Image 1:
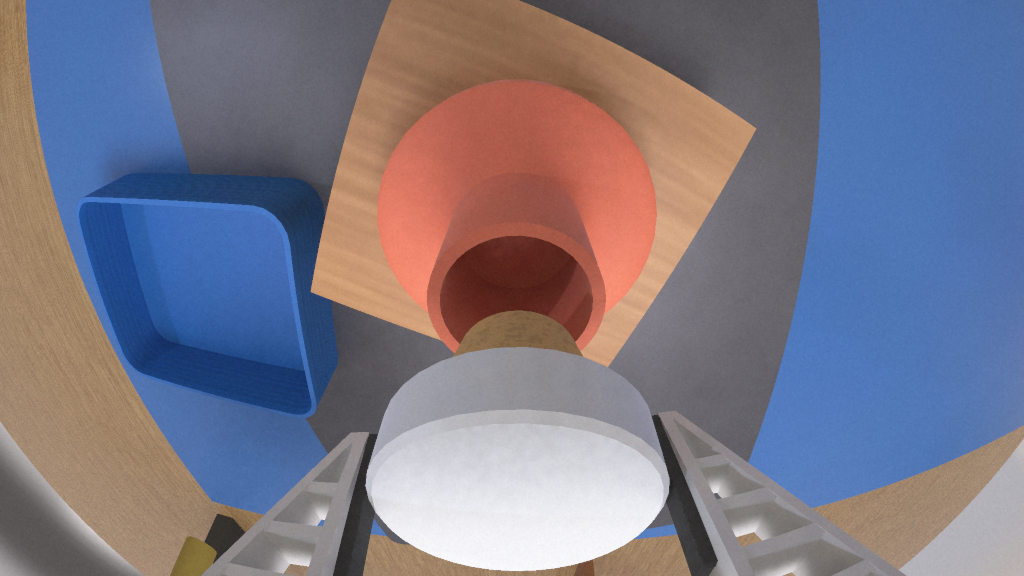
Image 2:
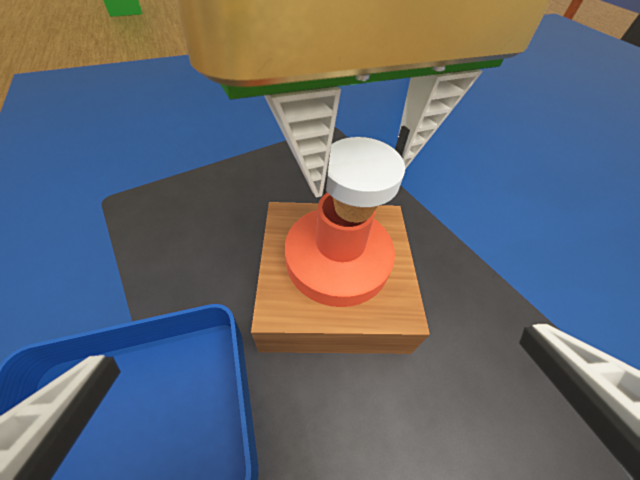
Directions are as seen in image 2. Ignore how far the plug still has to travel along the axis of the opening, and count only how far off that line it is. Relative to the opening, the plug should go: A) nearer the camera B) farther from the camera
B
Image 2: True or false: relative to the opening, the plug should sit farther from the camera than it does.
True
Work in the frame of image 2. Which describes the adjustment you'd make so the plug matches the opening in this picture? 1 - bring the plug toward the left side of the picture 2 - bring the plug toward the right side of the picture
1
